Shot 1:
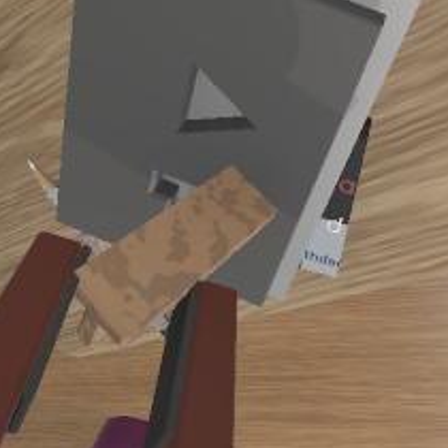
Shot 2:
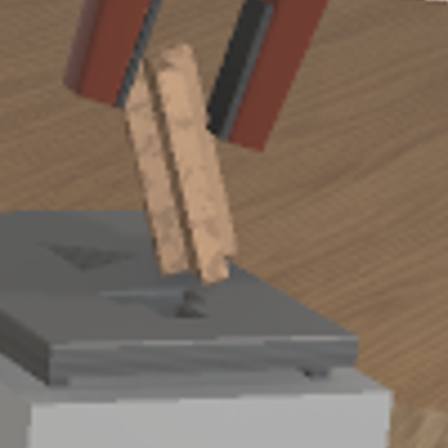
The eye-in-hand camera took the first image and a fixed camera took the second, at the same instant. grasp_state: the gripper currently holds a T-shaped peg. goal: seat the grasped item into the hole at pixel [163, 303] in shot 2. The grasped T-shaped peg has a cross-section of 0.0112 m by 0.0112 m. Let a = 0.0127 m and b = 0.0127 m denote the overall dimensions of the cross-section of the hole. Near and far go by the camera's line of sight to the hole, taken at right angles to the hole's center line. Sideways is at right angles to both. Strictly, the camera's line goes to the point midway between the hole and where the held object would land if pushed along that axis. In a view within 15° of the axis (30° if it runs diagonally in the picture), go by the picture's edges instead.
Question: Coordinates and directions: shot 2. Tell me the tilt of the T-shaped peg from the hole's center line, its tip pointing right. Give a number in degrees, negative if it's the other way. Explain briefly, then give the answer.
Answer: Tip at [206, 272]
30 mm back along its center line: [162, 79]
If it were straight, that would be at [228, 66]
The difference has a component of 64.7 px left
At about 7.15 px/mm, that's 64.7 / 7.15 = 9.0 mm
Its rear end leans asin(9.0 / 30) = 17° that way, so its tip points right
=> +17
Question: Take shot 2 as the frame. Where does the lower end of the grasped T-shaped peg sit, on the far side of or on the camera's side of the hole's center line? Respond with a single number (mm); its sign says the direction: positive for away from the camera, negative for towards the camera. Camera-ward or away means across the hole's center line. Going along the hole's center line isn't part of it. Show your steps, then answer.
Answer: Shot 2: tip at [206, 272], hole at [163, 303]
Shot 1: tip at [245, 203], hole at [181, 209]
Let g be the gap along the axis, d the offset away from shot 2's camera, and s the offset to the right in shot 2
s ≈ 5.4 mm
In shot 2 it looks 5.1 mm out along the axis: 0.97 g + 0.26 d = 5.1
In shot 1 it looks -6.5 mm out along the axis: 0.75 g - 0.64 d + 0.18 s = -6.5
Solving: g = 1.6 mm, d = 13.6 mm
=> +13.6
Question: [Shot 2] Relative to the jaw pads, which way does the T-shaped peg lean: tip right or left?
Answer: Right
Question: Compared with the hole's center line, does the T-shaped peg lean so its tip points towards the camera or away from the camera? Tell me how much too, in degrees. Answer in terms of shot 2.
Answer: Away, 10 degrees
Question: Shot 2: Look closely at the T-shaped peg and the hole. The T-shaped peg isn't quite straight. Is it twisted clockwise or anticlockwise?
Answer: clockwise
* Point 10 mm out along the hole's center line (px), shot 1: [157, 247]
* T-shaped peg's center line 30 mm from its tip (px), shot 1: [107, 311]
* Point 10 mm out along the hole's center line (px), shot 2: [171, 234]
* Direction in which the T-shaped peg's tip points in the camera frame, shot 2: [0.22, 0.92, 0.33]
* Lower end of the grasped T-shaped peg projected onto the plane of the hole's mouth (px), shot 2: [205, 283]
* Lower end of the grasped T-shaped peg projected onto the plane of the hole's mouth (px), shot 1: [247, 197]
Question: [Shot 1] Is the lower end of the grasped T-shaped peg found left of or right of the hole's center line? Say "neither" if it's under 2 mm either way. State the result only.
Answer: Right
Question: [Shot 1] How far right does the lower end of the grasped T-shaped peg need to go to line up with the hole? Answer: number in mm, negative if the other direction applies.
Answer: -9.6
